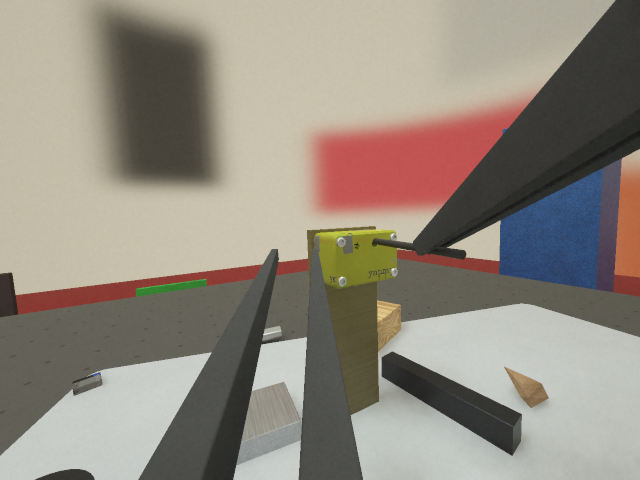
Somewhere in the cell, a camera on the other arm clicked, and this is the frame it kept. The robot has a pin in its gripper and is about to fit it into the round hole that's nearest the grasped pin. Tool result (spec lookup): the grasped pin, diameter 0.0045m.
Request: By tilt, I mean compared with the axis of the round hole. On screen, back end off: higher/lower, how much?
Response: Lower, 2°

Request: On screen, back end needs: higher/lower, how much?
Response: Higher, 2°

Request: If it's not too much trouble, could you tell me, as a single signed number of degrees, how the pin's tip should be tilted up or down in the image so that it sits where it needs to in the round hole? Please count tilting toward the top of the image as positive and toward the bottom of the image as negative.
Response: -2°

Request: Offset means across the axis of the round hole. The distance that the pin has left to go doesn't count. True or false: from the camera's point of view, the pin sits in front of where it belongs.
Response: True

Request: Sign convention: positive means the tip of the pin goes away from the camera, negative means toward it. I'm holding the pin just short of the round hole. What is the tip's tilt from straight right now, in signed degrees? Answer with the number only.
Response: 6

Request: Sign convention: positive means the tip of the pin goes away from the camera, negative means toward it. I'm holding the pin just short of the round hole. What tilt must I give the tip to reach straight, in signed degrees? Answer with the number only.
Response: -6

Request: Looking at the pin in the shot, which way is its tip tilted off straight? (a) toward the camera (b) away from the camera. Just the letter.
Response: b

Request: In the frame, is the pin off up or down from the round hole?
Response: up
